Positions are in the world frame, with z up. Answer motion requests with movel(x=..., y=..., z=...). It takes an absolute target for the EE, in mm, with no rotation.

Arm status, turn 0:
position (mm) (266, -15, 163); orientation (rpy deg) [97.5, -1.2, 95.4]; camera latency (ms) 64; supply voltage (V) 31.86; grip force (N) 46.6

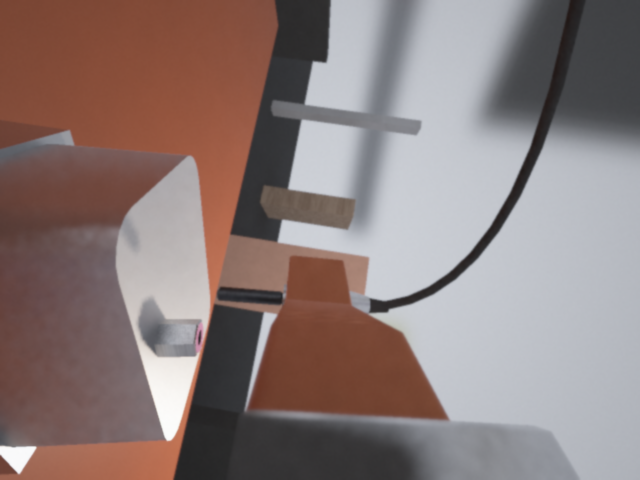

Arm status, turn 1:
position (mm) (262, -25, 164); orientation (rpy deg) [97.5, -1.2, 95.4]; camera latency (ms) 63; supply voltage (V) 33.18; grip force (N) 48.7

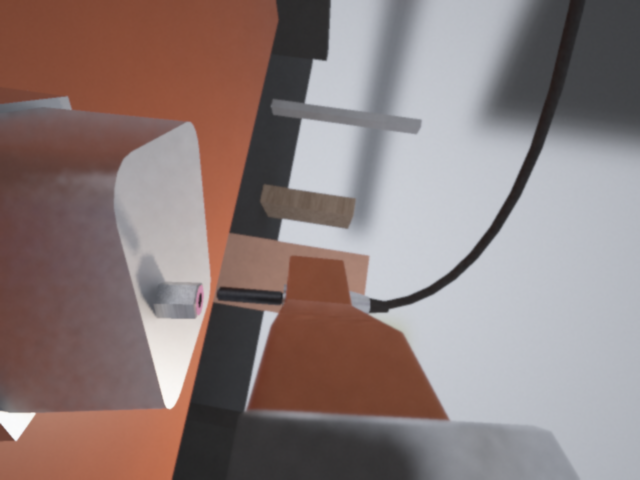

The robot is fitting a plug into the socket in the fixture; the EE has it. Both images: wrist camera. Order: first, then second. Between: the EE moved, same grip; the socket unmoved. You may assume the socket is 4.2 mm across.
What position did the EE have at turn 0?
(266, -15, 163)
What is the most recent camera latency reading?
63 ms
